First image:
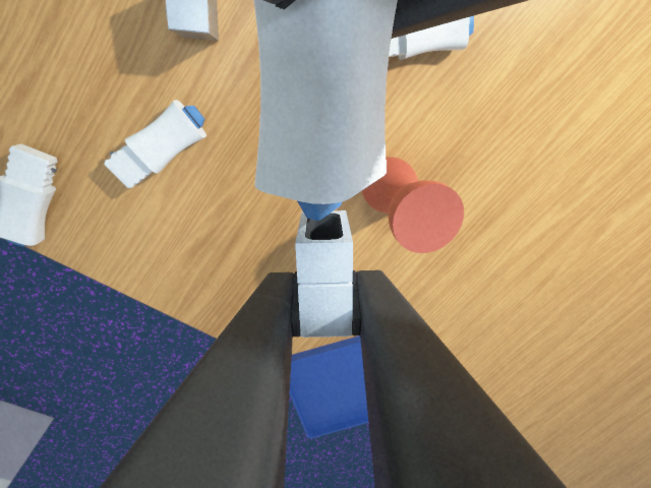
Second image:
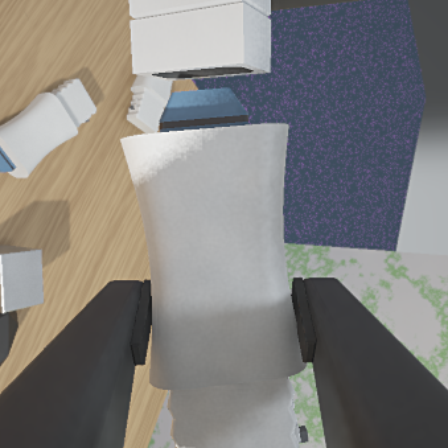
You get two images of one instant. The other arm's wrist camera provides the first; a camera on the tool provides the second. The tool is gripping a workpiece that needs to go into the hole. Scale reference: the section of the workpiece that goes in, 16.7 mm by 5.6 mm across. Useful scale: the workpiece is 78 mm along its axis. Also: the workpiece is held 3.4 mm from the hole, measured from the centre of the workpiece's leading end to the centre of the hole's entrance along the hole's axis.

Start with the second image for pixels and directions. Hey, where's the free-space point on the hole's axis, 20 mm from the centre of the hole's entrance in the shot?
[204, 180]
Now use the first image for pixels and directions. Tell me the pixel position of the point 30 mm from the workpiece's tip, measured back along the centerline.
[328, 64]
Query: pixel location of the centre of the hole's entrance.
[323, 224]
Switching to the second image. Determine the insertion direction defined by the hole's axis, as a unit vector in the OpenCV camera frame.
[-0.01, -0.98, -0.21]
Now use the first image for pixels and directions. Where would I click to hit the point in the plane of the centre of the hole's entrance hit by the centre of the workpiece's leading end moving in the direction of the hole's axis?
[324, 224]
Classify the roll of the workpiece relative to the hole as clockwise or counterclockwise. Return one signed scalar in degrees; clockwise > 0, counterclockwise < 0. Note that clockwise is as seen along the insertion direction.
+30
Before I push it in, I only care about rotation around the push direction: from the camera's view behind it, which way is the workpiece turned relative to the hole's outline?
Clockwise
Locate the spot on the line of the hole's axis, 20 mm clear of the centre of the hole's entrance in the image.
[321, 136]
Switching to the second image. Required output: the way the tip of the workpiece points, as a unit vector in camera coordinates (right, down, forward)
[-0.09, -0.99, -0.11]
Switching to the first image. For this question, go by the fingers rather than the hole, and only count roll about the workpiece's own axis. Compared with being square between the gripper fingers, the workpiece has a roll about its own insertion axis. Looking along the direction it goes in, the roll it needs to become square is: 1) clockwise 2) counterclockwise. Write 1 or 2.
2
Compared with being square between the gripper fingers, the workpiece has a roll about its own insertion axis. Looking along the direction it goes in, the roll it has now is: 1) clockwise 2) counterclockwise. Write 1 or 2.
1
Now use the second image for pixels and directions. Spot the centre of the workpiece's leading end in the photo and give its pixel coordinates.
[201, 92]
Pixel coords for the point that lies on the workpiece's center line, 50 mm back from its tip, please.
[226, 346]
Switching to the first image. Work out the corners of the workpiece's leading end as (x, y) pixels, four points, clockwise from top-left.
[304, 217], [328, 201], [341, 205], [318, 221]
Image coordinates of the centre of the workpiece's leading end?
[324, 210]
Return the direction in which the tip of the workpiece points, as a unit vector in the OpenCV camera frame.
[-0.03, 0.88, 0.48]
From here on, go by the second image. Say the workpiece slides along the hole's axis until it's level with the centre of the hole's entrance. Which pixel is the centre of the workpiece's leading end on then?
[200, 73]
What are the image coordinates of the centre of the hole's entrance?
[201, 73]
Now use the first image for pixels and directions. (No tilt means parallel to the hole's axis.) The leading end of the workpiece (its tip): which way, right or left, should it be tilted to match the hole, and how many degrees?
Right, 3°
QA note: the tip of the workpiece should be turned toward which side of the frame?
Right
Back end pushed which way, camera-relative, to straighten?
Away from the camera.
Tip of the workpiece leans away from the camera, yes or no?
Yes
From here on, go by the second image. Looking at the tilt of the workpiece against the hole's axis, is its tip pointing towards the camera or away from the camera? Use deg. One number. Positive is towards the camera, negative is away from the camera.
-6
